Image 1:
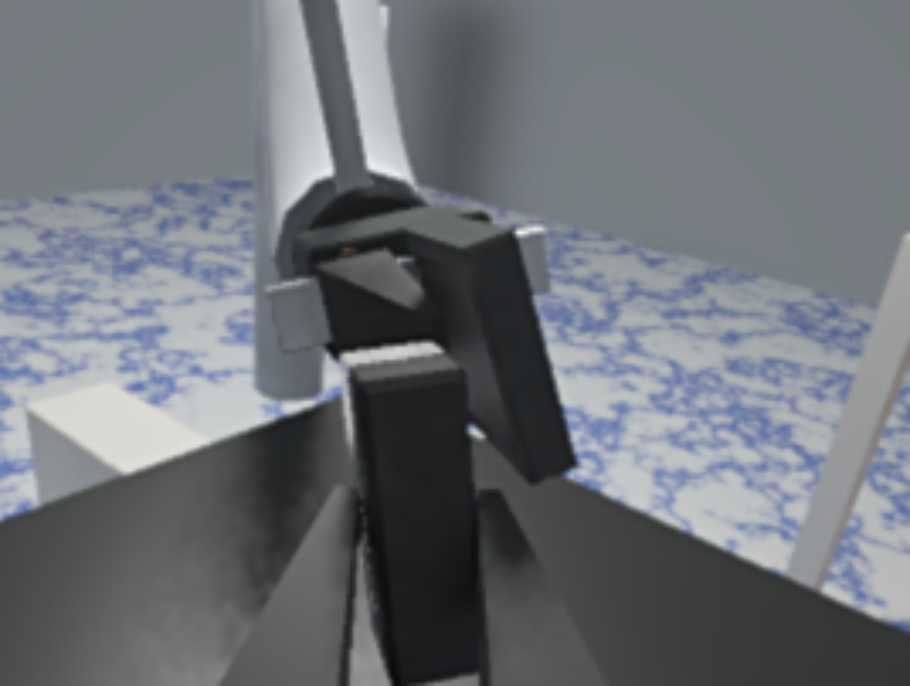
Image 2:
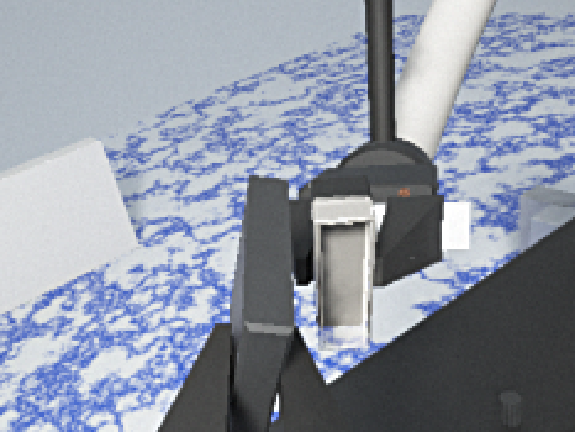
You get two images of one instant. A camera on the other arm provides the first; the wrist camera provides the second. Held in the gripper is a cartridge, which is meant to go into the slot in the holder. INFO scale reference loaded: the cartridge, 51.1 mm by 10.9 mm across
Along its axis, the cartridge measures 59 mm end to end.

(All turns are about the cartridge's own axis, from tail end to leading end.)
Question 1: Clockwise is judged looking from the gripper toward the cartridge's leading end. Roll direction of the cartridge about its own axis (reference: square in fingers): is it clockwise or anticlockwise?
Clockwise
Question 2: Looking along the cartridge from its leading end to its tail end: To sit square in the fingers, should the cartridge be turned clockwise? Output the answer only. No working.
Yes
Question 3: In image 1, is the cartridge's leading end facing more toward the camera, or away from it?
Toward
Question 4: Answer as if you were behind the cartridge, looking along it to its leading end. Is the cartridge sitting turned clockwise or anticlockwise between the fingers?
Clockwise
